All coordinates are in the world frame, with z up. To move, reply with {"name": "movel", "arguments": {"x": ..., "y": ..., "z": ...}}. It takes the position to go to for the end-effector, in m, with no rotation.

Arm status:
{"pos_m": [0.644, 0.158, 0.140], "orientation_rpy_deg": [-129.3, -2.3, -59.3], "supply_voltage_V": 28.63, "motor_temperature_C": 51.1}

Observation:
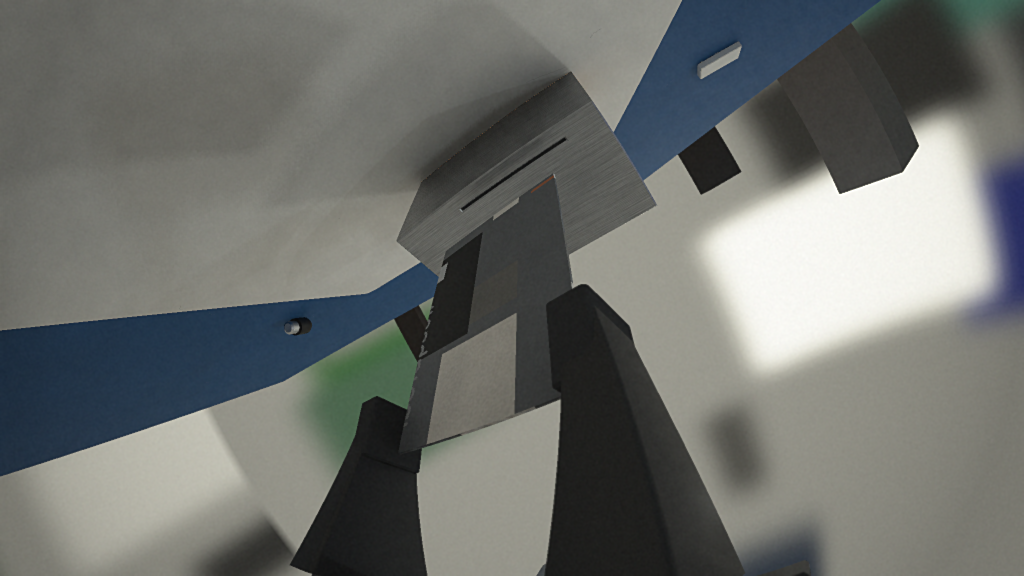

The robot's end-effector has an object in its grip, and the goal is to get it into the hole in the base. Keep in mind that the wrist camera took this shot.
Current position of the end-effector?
[0.644, 0.158, 0.140]

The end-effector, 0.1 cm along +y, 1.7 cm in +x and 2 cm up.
{"name": "movel", "arguments": {"x": 0.661, "y": 0.159, "z": 0.160}}
